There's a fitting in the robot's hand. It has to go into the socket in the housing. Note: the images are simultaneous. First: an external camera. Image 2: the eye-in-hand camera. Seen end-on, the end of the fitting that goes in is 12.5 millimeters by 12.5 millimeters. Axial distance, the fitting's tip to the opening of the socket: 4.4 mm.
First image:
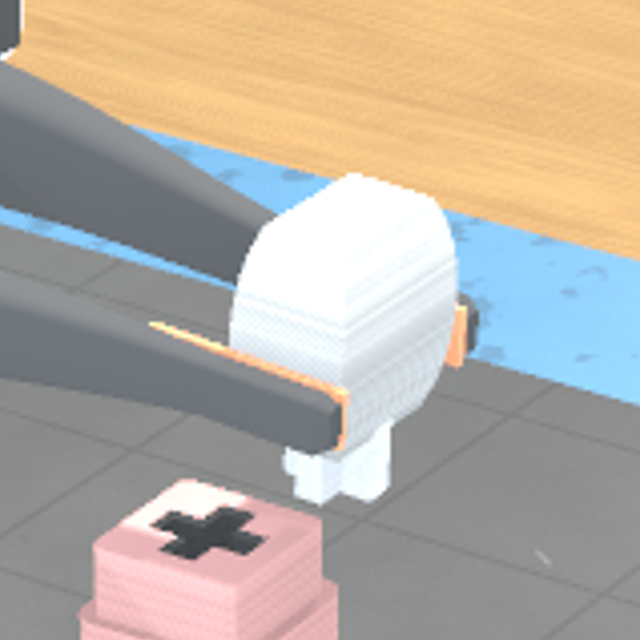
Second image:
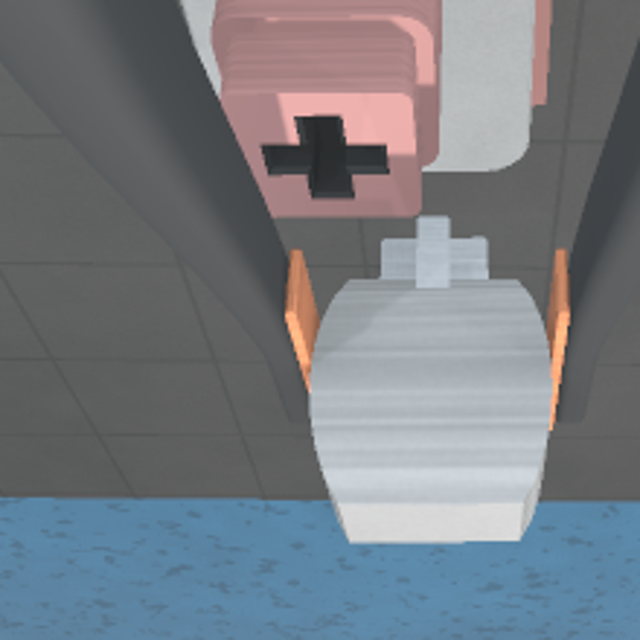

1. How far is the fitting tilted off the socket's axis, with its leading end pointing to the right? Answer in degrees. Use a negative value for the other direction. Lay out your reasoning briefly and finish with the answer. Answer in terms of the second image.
Leading end at (435, 246)
30 mm back along its center line: (433, 478)
If it were straight, that would be at (429, 472)
The difference has a component of 4.6 px to the right
At about 9.34 px/mm, that's 4.6 / 9.34 = 0.5 mm
Its rear end leans asin(0.5 / 30) = 1° that way, so its leading end points to the left
Answer: -1
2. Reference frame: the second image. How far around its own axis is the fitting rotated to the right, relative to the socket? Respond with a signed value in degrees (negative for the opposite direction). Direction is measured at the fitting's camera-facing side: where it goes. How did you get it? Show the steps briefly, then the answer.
Across its leading end, its midline runs from (385, 246) to (484, 246)
Matched to the socket, that would run from (385, 247) to (484, 245)
So it's rolled about 1° to the right
Answer: 1
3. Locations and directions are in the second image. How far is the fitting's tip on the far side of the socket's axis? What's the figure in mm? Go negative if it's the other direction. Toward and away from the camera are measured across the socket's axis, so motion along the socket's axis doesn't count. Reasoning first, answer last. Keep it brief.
The second image: leading end at (435, 246), socket at (326, 159)
The first image: leading end at (335, 481), socket at (208, 532)
Let g be the gap along the axis, d the offset away from the second image's camera, and s the offset to the right in the second image
s ≈ 13.2 mm
In the second image it looks 8.7 mm out along the axis: 0.75 g + 0.66 d - 0.04 s = 8.7
In the first image it looks 5.8 mm out along the axis: 0.89 g - 0.3 d + 0.35 s = 5.8
Solving: g = 4.4 mm, d = 9.0 mm
Answer: 9.0
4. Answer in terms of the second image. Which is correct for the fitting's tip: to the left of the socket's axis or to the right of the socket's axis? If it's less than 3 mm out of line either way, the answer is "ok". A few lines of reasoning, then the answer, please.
Leading end at (435, 246), socket at (326, 159)
Gap along the axis ≈ 4.4 mm
Pushed straight in, it lands at (435, 217)
Its miss has a component of 112.7 px to the right
Scale that way ≈ 8.52 px/mm
Offset = 112.7 / 8.52 = 13.2 mm
Answer: Right
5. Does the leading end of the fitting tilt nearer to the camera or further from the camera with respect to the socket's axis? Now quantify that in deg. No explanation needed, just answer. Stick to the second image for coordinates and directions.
Nearer, 3°
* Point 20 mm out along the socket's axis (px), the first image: (204, 380)
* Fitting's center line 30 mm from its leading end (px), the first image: (347, 252)
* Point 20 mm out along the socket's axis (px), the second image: (312, 305)
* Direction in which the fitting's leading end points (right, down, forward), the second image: [-0.01, -0.89, 0.46]
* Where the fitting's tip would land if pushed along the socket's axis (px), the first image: (335, 514)
